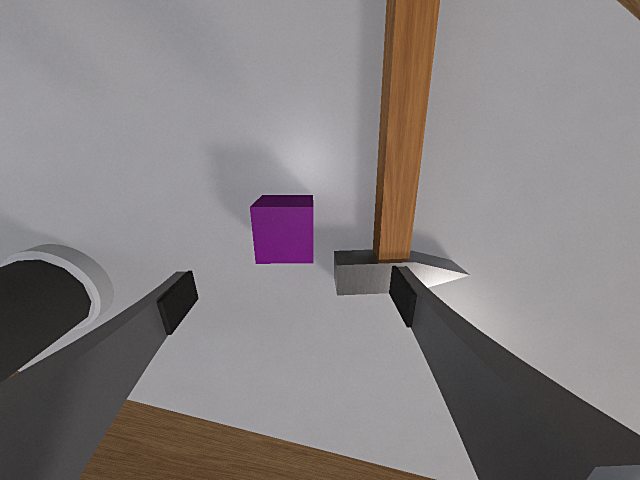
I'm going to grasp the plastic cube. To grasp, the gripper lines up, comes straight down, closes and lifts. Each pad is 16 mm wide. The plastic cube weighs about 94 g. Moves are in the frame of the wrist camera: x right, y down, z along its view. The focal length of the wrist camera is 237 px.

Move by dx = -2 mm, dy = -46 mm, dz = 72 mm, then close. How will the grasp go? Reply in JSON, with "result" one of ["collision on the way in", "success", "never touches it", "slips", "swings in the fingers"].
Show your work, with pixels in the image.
Open fingertips: (241, 208) and (360, 206)
Their height above the table: 38 mm
Way in: clear.
The fingers overlap it by 9 mm from their tips.
Width at the pads: 47 mm
Once gripped, the pads press on it about 5° from head-on.
Weight: about 94 g
Center of mass: (286, 227), 20 mm horizontally from the middle of where it's gripped
The pads can hold that.
Answer: {"result": "success"}

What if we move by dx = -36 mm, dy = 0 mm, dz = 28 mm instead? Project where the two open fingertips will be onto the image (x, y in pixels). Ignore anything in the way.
(160, 275) and (317, 271)

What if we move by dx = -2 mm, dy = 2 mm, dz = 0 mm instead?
(191, 289) and (385, 284)
